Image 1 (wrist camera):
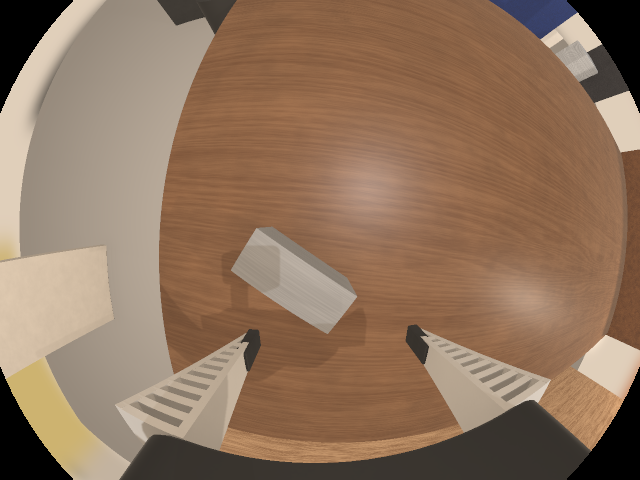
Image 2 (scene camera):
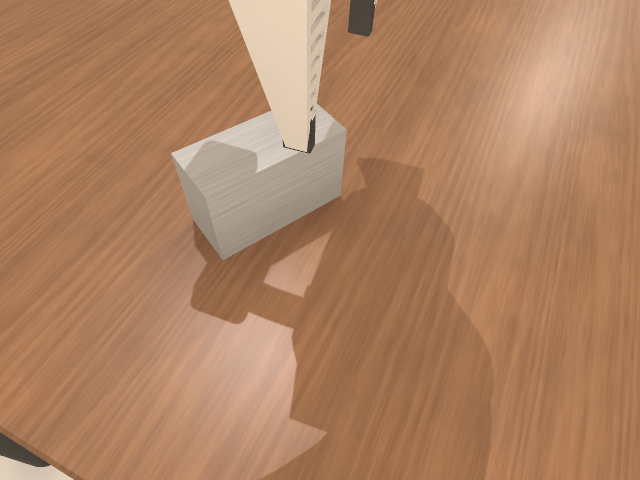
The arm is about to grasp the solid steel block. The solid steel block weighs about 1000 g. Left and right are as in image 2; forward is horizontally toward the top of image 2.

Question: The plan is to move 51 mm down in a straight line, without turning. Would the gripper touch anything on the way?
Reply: No
